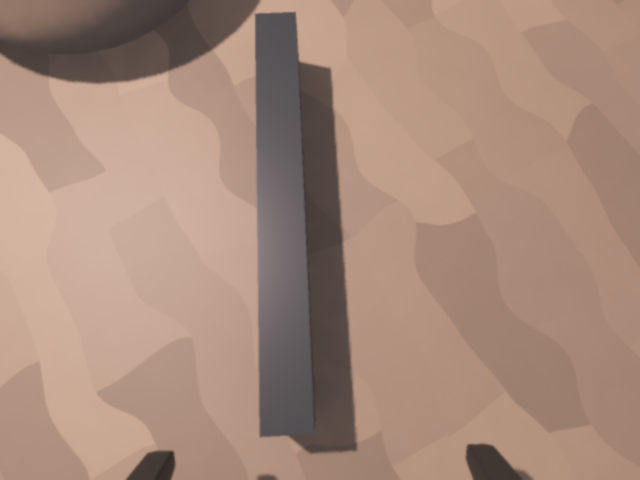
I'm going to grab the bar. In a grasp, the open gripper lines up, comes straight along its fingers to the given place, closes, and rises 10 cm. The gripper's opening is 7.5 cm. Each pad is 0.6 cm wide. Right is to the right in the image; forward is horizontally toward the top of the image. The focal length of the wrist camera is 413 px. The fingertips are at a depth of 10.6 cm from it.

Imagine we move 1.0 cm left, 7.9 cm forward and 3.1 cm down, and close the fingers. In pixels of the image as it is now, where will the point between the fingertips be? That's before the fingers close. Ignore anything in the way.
[292, 206]

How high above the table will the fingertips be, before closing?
1.3 cm

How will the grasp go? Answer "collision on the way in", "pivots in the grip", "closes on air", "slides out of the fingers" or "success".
success

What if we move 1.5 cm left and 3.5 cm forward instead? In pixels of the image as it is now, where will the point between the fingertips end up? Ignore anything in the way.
[265, 318]

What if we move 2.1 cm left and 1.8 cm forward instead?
[241, 381]
